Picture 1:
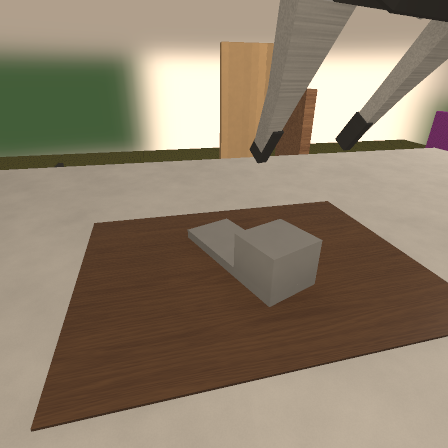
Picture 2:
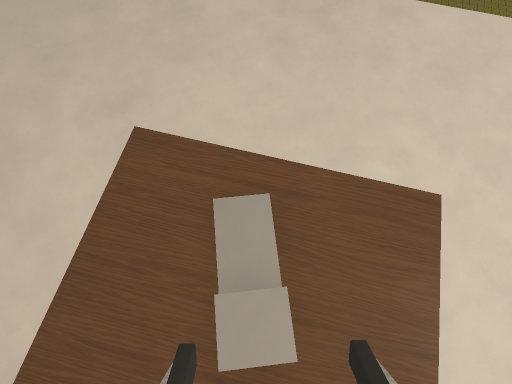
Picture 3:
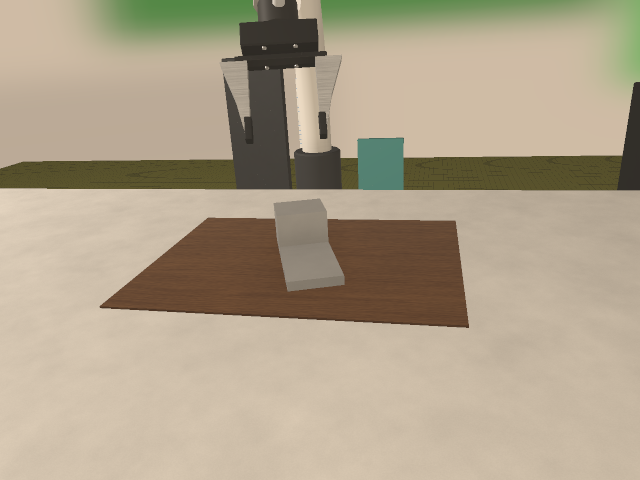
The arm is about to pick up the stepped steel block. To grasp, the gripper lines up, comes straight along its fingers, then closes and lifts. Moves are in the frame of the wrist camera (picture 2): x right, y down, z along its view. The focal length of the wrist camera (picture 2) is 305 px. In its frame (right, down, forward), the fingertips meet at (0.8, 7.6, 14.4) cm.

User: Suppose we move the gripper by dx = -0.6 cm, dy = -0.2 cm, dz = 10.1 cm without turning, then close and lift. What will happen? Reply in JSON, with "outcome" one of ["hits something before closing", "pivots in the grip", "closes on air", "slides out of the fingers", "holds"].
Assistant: {"outcome": "holds"}
